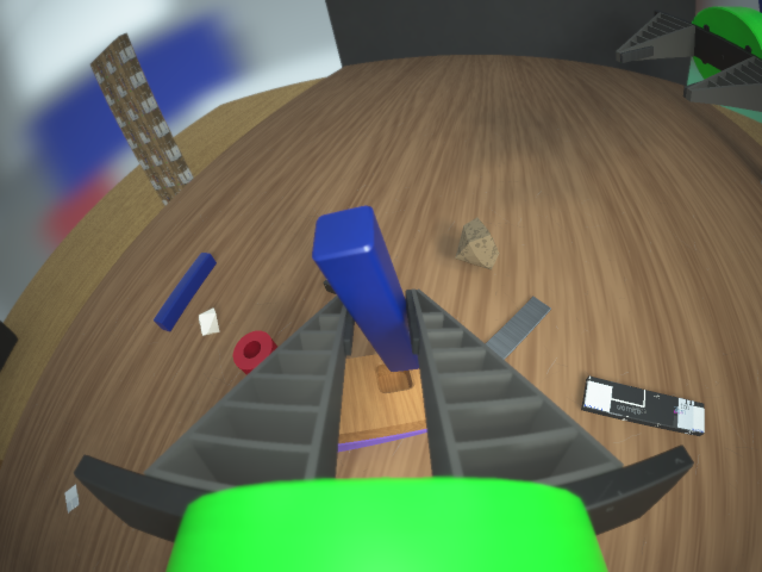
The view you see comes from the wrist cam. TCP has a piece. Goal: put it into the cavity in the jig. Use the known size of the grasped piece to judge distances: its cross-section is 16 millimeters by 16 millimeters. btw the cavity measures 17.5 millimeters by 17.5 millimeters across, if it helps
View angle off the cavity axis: 28 deg
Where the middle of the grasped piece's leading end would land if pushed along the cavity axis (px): (402, 378)
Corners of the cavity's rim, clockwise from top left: (375, 364), (406, 359), (413, 386), (381, 392)
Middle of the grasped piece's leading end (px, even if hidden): (404, 355)
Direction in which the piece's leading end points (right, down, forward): [0.23, 0.52, 0.82]
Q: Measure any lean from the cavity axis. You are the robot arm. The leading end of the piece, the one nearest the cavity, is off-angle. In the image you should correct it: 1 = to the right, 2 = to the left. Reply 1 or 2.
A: 2
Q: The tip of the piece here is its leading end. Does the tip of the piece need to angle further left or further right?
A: Further left
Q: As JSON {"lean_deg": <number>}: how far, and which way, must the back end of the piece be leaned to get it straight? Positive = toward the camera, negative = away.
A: {"lean_deg": -12}
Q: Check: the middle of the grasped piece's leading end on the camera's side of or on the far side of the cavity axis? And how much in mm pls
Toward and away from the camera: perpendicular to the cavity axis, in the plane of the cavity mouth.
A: Camera's side, 1.7 mm
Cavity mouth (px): (394, 375)
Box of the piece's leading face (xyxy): [389, 339, 420, 371]
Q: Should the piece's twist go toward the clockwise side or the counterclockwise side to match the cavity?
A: counterclockwise
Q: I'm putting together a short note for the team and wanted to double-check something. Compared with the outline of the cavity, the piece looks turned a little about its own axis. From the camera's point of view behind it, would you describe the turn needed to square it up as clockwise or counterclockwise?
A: Counterclockwise
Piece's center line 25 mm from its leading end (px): (393, 333)
